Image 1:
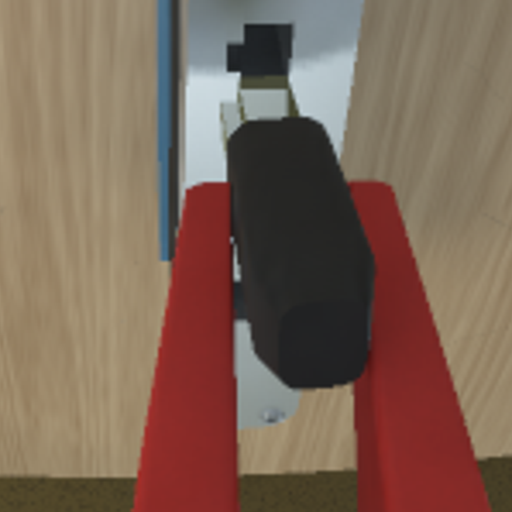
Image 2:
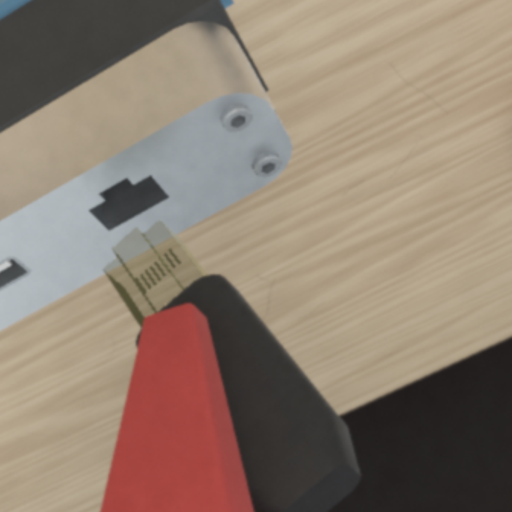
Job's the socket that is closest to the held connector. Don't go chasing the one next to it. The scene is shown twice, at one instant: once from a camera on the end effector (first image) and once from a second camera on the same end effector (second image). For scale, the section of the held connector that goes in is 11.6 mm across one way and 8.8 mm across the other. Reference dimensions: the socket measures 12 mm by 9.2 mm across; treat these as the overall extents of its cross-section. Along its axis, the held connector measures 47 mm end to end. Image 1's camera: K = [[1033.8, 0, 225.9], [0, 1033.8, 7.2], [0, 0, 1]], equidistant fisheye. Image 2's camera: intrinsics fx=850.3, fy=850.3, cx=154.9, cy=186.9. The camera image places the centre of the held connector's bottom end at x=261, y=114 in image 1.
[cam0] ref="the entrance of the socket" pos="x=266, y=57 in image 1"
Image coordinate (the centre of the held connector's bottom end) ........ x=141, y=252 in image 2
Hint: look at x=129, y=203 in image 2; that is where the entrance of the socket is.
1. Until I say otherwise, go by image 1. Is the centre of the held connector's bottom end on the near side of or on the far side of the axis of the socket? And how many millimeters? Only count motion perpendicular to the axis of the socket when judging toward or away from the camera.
0.4 mm to the near side

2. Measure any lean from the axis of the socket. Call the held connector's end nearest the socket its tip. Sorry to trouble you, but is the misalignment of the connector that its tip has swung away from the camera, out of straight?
Yes

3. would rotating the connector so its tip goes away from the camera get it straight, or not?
no

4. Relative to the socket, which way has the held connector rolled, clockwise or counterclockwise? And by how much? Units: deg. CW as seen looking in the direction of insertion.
2° counterclockwise

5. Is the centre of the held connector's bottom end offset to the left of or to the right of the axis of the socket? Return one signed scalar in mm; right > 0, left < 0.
-2.0

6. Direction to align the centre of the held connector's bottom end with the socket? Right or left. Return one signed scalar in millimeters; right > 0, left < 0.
2.0

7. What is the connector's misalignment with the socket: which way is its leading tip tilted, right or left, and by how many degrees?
Left, 3 degrees
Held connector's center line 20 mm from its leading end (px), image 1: x=283, y=195
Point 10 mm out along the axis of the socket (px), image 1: x=274, y=104
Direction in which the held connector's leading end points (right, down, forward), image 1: [-0.10, -0.38, 0.92]
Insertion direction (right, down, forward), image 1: [-0.08, -0.59, 0.80]
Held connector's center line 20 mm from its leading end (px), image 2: x=205, y=342
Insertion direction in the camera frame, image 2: [-0.25, -0.70, 0.67]
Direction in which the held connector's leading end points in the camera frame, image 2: [-0.46, -0.57, 0.69]
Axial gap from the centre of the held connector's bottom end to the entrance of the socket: 12.1 mm
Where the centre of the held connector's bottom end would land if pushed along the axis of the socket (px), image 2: x=123, y=197
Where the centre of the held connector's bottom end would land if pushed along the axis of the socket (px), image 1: x=252, y=57
